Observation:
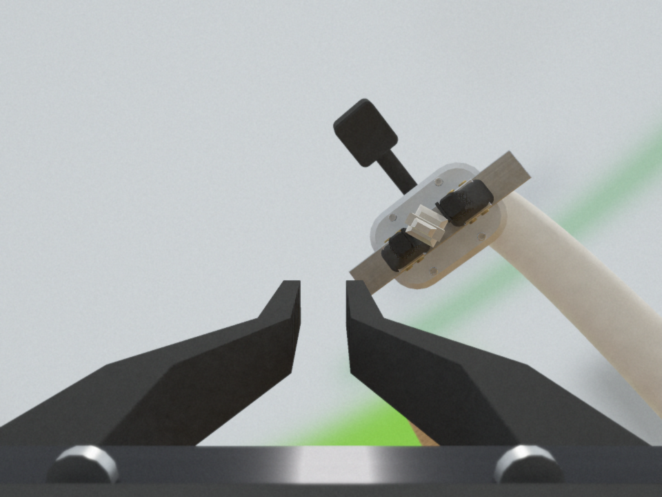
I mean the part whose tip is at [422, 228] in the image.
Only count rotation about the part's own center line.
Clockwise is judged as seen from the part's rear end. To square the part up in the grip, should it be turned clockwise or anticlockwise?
anticlockwise

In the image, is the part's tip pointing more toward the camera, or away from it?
toward

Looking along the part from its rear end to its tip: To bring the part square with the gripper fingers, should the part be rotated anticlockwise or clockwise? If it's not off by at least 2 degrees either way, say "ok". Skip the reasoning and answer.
anticlockwise

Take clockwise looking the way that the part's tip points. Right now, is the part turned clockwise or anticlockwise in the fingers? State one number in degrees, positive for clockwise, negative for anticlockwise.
24

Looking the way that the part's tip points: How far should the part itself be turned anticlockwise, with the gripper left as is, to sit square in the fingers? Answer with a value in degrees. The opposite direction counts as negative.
24
